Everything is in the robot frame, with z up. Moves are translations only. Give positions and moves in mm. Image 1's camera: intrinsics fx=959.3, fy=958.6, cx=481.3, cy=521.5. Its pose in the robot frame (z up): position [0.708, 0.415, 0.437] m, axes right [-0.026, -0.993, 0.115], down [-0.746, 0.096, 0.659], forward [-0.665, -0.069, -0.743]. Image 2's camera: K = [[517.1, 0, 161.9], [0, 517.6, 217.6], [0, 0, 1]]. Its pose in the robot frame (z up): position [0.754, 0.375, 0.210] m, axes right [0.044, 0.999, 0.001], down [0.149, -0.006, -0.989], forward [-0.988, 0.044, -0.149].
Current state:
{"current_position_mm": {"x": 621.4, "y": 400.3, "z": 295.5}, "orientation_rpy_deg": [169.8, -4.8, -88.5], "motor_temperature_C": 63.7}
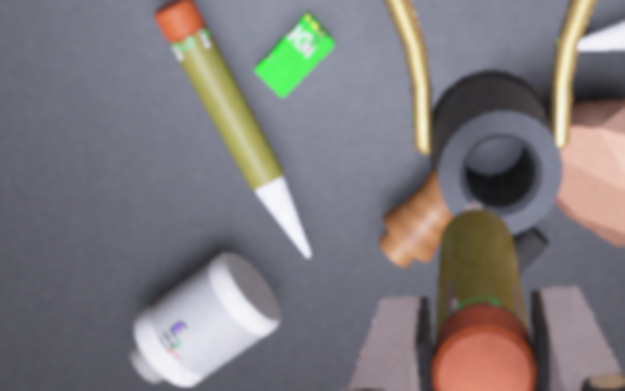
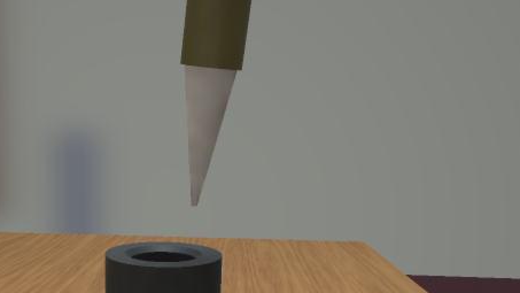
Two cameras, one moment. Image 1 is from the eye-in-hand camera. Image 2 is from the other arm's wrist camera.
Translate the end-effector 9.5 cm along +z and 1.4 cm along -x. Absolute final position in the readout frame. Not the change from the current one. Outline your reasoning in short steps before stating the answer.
Now at {"x": 621.4, "y": 400.3, "z": 295.5}
Move by {"x": -14.0, "y": 0.0, "z": 95.0}
x: 621.4 - 14.0 = 607.4
y: 400.3 + 0.0 = 400.3
z: 295.5 + 95.0 = 390.5
Final answer: {"x": 607.4, "y": 400.3, "z": 390.5}
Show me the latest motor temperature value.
63.7 C
